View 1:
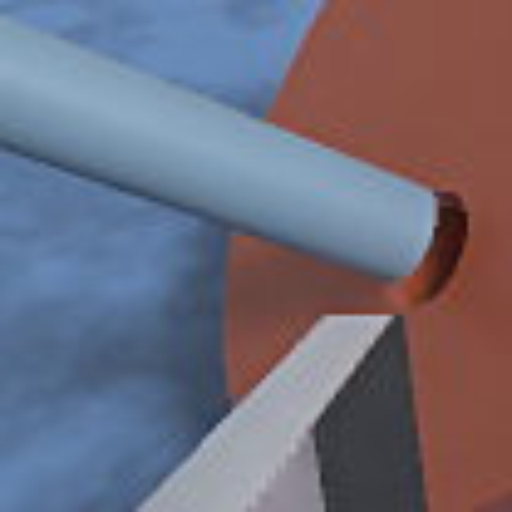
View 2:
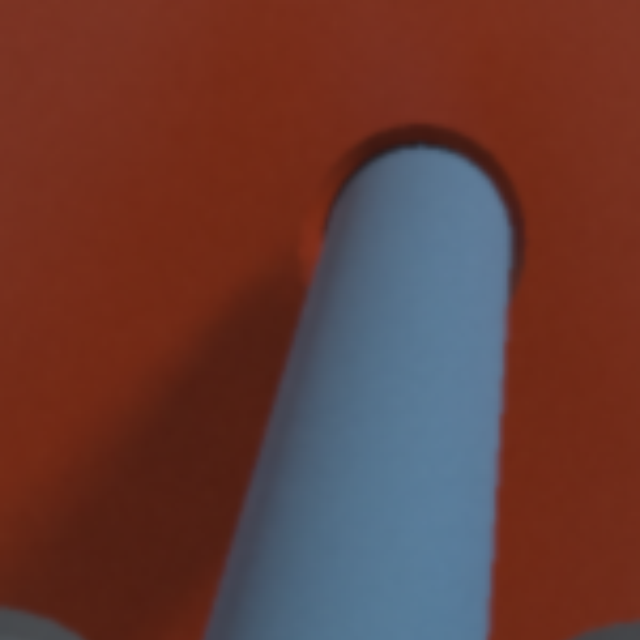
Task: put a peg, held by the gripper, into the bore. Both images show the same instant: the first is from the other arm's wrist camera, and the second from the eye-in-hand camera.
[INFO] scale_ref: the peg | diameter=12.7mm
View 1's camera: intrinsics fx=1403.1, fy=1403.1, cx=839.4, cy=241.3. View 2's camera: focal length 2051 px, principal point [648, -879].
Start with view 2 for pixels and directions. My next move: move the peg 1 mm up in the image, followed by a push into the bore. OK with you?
Not yet. That move goes the wrong way. Swing the peg's tail end 4.1° right and 4.3° up in the image, pivoting on its leading end. Move the peg 1 mm down in the image. Then slide it straight in.
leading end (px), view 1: [406, 235]
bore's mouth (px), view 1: [425, 249]
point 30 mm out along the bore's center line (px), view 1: [204, 156]
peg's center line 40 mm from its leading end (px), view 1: [70, 109]
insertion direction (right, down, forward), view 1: [0.59, 0.35, 0.73]
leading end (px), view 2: [418, 246]
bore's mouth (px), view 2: [413, 246]
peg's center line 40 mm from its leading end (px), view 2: [365, 541]
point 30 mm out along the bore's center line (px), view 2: [417, 397]
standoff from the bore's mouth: 4 mm
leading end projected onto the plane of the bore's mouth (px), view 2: [417, 231]
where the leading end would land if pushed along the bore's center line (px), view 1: [430, 245]
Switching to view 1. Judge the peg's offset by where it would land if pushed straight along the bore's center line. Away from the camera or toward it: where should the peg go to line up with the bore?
Away from it
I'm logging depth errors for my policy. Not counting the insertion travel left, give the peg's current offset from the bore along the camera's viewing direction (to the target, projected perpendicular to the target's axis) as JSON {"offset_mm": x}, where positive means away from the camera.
{"offset_mm": -1}
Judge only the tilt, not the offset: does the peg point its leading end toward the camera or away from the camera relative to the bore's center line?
toward
